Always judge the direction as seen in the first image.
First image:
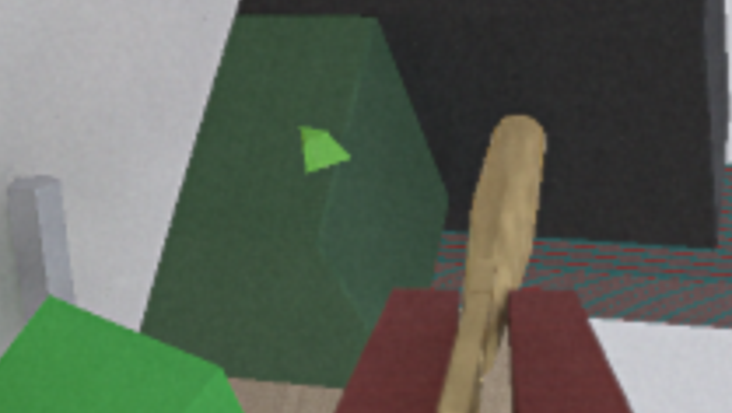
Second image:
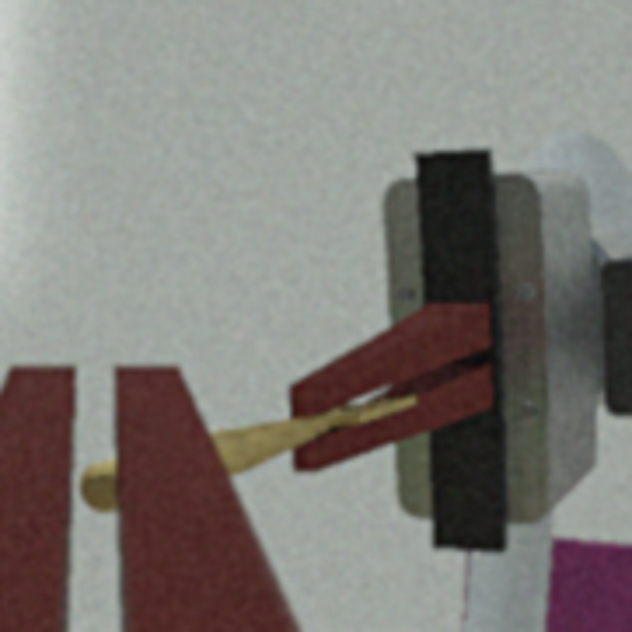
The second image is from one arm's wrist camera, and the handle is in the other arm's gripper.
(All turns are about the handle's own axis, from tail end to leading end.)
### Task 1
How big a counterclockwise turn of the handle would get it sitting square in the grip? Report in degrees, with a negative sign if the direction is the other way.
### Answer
6
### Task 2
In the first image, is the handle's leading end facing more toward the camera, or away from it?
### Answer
away
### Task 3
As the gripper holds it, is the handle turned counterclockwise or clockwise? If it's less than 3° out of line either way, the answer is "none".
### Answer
clockwise
